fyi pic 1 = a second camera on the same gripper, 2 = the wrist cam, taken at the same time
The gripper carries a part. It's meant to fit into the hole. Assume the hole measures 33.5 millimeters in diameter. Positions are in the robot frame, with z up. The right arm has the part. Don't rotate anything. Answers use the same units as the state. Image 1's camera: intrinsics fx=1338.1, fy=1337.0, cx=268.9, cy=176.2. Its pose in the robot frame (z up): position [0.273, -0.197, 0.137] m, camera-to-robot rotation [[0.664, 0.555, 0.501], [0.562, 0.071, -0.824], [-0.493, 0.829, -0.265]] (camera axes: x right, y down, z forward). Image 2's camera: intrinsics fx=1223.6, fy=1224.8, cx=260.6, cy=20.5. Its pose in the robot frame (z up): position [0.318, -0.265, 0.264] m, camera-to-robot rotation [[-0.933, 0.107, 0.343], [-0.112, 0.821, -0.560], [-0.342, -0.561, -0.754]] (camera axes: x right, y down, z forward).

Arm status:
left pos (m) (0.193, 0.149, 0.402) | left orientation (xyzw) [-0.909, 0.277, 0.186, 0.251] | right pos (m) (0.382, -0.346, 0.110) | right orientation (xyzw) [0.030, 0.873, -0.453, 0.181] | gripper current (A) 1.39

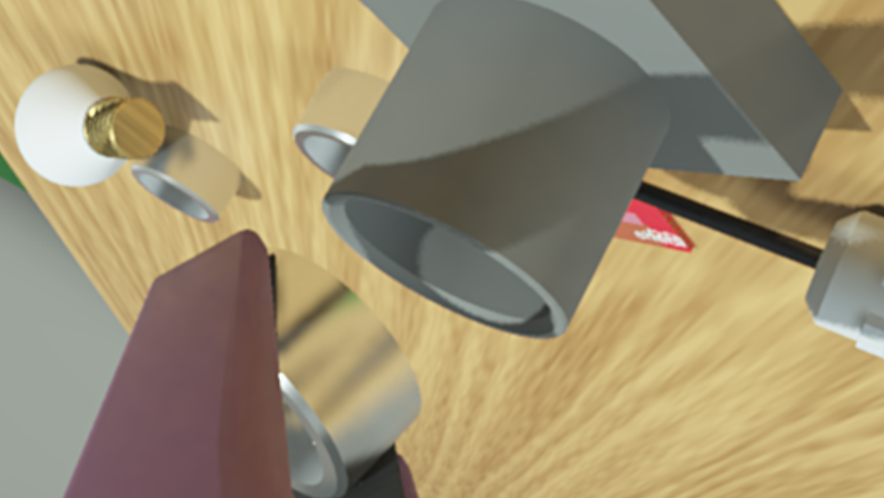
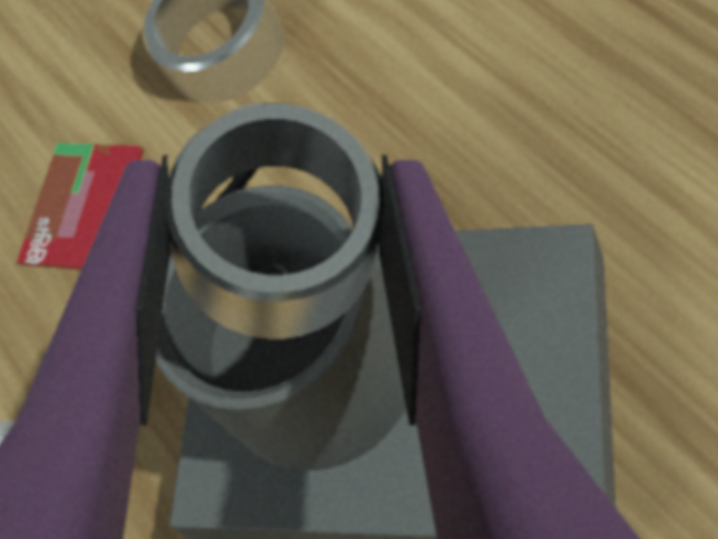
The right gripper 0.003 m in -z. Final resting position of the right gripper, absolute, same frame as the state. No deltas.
(0.382, -0.346, 0.107)
